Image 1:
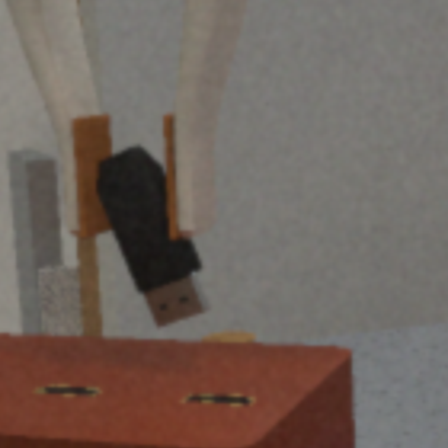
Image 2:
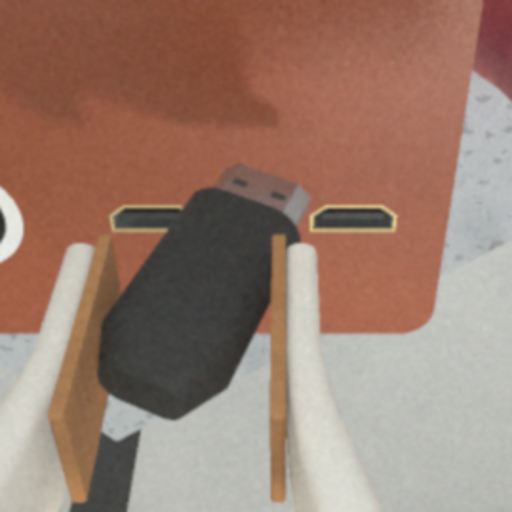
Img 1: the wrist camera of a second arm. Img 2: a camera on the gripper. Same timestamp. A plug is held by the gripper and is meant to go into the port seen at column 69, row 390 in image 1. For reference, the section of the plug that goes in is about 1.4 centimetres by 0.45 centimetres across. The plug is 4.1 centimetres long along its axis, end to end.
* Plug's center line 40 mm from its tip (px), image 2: (143, 388)
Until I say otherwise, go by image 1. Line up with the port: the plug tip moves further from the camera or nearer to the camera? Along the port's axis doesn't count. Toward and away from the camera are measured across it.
Nearer
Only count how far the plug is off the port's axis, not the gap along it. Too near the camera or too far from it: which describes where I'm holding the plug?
Too far from it.
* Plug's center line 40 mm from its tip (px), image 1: (119, 156)
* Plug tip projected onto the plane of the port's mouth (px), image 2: (269, 134)
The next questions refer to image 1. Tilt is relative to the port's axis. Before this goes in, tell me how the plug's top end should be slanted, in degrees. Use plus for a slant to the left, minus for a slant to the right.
-18.4°
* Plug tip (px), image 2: (267, 183)
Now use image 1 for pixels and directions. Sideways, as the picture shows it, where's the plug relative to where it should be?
Too far right
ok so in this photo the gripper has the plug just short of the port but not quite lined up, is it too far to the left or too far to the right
too far to the right
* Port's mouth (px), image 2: (153, 218)
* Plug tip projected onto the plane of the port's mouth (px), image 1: (188, 373)
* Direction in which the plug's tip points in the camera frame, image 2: [0.34, -0.55, 0.76]
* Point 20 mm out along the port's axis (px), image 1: (62, 303)
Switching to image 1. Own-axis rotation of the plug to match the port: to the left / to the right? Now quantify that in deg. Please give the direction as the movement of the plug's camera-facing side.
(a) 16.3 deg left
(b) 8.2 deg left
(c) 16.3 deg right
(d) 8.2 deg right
d
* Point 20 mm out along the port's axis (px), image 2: (136, 300)
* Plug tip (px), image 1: (185, 317)
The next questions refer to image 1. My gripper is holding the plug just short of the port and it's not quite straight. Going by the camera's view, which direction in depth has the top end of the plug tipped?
Away from the camera
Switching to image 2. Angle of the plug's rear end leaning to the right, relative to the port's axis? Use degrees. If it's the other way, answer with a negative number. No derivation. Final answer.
-19.7
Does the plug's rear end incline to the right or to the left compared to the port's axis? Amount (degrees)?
Left, 19.7 deg
